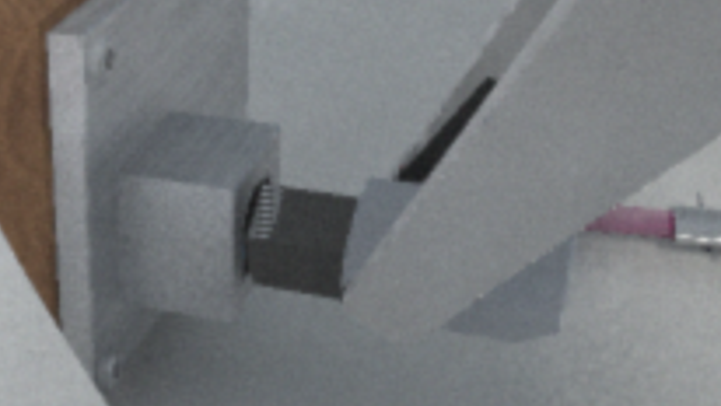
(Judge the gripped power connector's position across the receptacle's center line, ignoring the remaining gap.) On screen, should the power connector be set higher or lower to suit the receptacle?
higher
